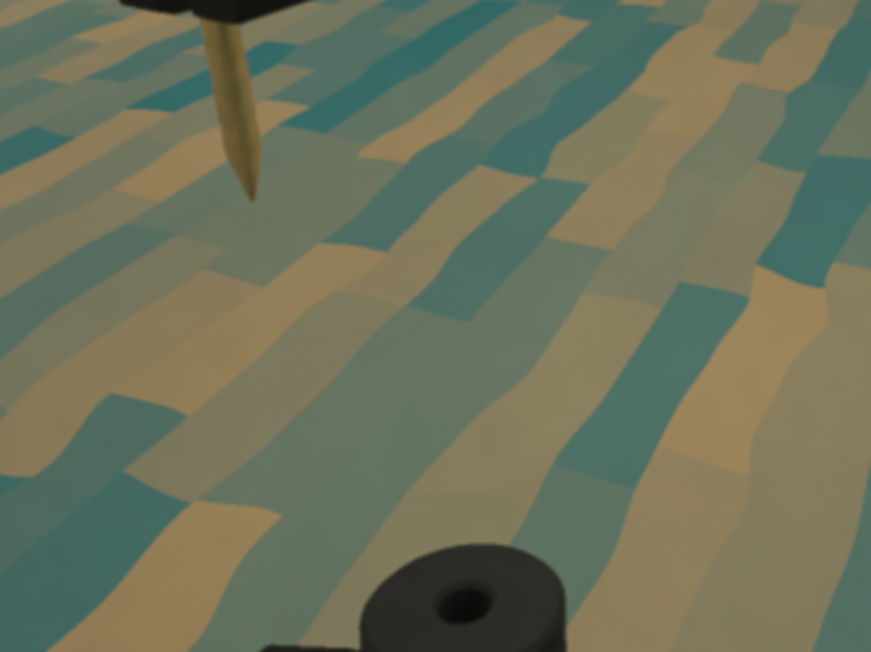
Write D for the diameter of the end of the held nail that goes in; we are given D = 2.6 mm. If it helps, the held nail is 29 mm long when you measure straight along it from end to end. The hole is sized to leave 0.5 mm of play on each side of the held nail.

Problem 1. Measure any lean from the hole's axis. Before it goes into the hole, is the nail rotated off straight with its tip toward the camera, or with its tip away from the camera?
It's rotated with its tip toward the camera.
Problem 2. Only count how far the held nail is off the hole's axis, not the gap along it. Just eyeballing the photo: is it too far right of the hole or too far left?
It's too far left.
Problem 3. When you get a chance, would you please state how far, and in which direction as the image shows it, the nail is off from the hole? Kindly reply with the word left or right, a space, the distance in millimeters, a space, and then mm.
left 12.7 mm
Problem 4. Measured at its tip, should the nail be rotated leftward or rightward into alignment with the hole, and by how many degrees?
Leftward, 6°
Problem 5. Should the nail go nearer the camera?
Yes
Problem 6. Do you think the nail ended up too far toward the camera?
No
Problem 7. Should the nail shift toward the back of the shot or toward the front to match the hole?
Toward the front
